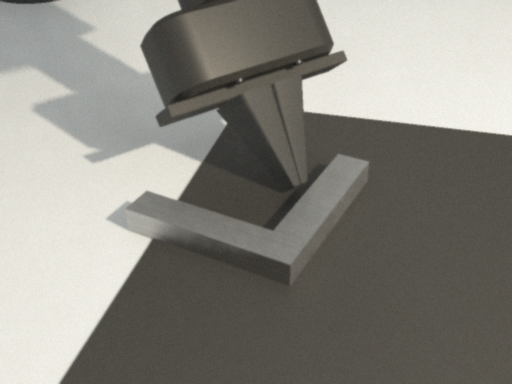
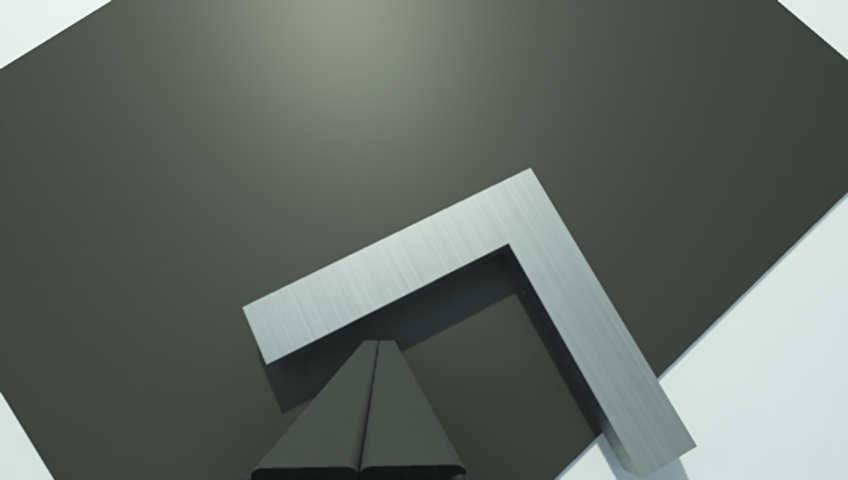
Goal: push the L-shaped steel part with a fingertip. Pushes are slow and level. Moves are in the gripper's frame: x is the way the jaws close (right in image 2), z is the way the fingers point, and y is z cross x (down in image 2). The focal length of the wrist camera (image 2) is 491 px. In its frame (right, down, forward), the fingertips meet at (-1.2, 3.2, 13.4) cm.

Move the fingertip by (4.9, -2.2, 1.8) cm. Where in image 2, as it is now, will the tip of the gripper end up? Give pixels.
(551, 251)

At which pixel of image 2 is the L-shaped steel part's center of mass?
(484, 297)

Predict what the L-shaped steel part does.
It slides along with almost no turn.
